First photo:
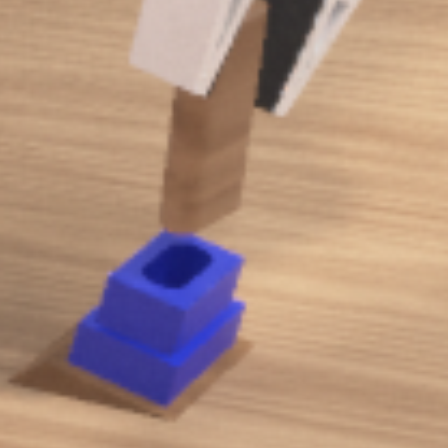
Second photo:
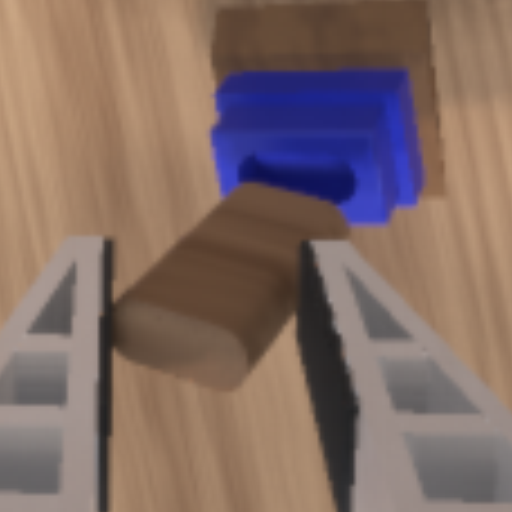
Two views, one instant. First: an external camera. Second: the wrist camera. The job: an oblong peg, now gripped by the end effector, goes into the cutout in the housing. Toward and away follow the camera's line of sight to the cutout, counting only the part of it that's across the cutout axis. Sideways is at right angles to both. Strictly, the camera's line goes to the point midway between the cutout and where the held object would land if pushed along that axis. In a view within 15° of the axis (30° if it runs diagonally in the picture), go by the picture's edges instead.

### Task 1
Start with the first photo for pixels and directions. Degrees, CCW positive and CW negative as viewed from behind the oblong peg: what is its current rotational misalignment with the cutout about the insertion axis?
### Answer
-11.8°
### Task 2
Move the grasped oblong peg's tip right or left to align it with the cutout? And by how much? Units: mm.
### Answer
1.0 mm left
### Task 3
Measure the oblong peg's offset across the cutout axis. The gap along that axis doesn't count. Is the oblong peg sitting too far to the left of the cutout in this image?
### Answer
No
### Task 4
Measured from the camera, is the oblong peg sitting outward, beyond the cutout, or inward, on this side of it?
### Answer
Outward
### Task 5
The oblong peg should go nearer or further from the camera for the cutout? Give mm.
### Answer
Nearer, 1.3 mm.
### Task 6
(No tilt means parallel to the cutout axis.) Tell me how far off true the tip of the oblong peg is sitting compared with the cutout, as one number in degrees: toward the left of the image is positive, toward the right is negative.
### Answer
-7.9°
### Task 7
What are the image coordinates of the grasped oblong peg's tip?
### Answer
(199, 215)
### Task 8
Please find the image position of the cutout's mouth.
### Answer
(177, 265)
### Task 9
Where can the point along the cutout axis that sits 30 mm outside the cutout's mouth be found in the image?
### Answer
(225, 106)
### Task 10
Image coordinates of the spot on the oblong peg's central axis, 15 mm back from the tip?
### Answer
(209, 134)
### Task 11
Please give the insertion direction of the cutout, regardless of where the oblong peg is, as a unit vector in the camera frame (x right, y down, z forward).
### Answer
[-0.14, 0.82, 0.55]
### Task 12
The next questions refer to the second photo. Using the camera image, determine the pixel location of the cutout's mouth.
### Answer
(295, 179)
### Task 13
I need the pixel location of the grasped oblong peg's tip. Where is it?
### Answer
(289, 216)
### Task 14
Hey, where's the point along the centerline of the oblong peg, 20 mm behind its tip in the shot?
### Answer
(232, 280)
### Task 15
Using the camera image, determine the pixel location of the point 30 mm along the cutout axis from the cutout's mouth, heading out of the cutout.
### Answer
(229, 298)
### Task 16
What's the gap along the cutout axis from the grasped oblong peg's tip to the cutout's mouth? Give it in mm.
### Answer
9.3 mm
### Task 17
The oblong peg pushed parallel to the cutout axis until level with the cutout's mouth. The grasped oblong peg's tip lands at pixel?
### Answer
(306, 183)
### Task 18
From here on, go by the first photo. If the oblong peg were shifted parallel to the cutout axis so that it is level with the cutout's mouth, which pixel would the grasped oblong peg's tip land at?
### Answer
(184, 263)
